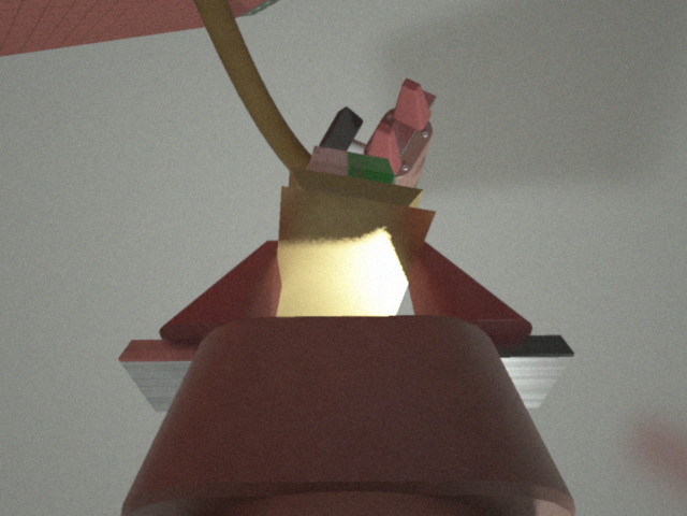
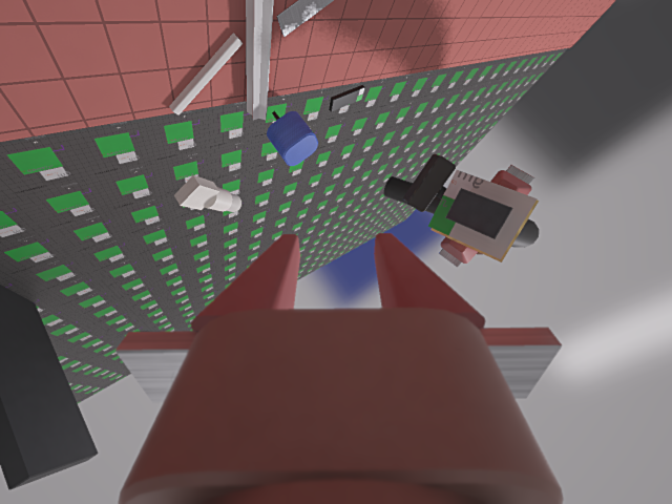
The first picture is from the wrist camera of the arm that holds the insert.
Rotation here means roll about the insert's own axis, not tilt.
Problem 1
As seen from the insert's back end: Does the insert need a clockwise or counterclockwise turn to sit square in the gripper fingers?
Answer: counterclockwise
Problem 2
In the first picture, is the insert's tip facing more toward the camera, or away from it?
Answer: away
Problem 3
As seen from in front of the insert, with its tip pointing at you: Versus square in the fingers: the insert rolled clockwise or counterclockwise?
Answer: counterclockwise
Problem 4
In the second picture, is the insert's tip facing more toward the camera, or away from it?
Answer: toward
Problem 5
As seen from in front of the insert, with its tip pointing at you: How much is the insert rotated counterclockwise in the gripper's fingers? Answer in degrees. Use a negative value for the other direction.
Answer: 11
